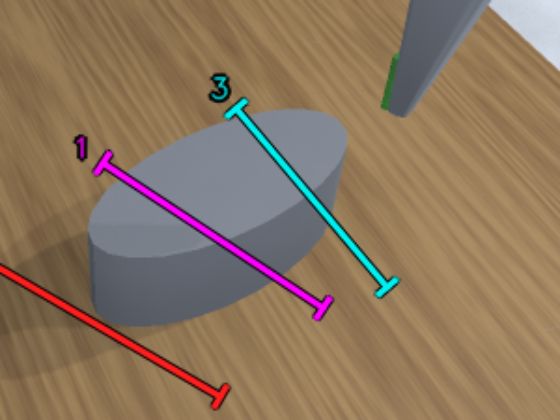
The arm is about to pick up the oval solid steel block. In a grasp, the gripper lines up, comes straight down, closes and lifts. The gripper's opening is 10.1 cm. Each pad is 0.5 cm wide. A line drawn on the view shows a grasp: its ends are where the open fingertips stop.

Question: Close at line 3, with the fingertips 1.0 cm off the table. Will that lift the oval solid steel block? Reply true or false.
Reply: false
